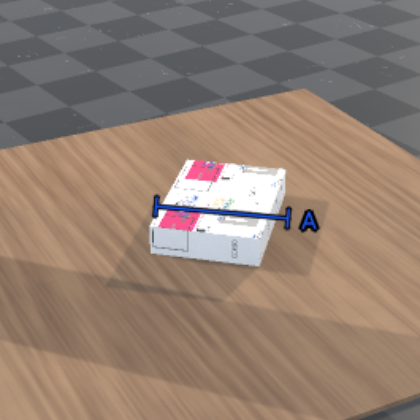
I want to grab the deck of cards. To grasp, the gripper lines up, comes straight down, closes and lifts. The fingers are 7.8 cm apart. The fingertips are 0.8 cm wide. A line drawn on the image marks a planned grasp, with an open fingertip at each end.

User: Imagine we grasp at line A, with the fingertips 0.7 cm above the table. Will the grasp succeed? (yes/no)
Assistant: yes
